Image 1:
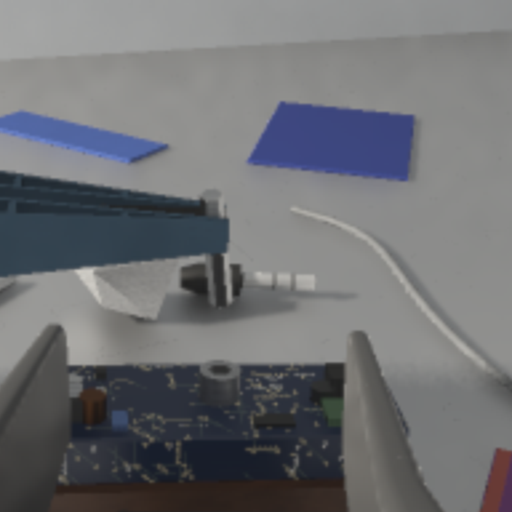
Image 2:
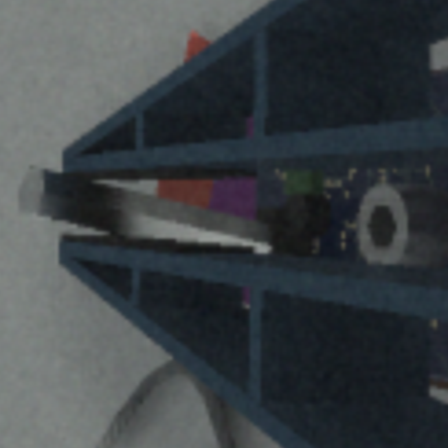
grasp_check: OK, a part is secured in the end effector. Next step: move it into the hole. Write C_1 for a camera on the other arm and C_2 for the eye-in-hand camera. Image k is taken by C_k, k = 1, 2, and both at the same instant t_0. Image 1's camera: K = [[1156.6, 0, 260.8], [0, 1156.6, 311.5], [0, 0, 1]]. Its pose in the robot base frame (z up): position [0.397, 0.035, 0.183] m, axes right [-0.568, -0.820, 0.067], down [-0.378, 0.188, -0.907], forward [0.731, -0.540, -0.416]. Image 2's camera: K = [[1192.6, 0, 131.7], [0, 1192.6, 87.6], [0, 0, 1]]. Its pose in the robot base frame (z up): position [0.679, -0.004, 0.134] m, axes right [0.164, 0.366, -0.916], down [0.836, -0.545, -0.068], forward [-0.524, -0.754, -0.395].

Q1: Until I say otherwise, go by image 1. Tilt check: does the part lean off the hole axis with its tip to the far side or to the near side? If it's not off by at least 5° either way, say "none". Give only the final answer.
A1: far side
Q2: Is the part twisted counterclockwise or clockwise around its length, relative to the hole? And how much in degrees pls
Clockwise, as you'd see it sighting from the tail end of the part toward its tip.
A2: Can't tell exactly from this view: somewhere between 21° clockwise and 7° counterclockwise. A closer look or another angle would help.
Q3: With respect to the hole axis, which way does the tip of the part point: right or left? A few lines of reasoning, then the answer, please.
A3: Tip at [221, 302]
30 mm back along its center line: [211, 201]
If it were straight, that would be at [227, 192]
The difference has a component of 15.2 px left
At about 4.08 px/mm, that's 15.2 / 4.08 = 3.7 mm
Its tail end leans asin(3.7 / 30) = 7° that way, so its tip points right
So: right
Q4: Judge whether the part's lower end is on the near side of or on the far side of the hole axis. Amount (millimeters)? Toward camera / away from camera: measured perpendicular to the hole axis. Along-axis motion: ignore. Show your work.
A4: Image 1: tip at [221, 302], hole at [220, 369]
Image 2: tip at [258, 245], hole at [381, 226]
Let g be the gap along the axis, d the offset away from image 1's camera, and s the offset to the right in image 1
s ≈ -0.7 mm
In image 1 it looks 17.4 mm out along the axis: 0.89 g + 0.46 d = 17.4
In image 2 it looks 2.6 mm across the axis (down is positive): 0.99 d - 0.11 s = 2.6
Solving: g = 18.2 mm, d = 2.5 mm
So: far side, 2.5 mm
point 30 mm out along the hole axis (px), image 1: [226, 264]
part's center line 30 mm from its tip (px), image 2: [45, 194]
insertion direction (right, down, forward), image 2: [0.92, 0.07, 0.40]
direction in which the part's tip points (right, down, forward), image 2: [0.83, 0.25, 0.50]
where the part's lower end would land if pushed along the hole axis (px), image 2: [383, 247]
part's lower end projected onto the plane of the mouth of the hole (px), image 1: [217, 365]
